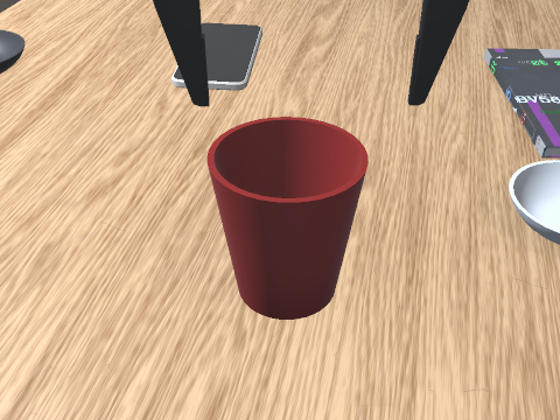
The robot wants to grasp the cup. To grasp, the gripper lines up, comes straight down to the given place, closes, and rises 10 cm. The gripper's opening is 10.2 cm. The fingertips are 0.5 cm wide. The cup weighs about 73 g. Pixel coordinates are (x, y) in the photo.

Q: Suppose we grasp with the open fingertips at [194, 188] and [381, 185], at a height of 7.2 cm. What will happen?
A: It's held firmly, and lifts cleanly.
